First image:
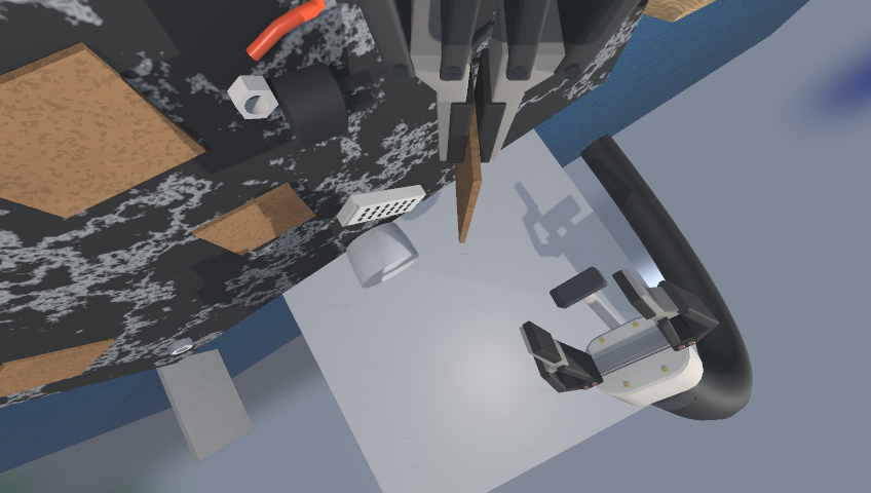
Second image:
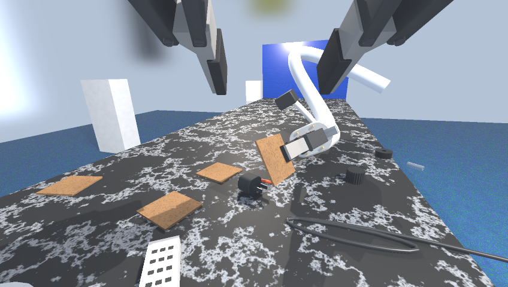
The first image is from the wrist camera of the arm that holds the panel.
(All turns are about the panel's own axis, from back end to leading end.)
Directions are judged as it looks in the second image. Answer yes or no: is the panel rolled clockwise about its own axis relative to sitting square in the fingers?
Yes
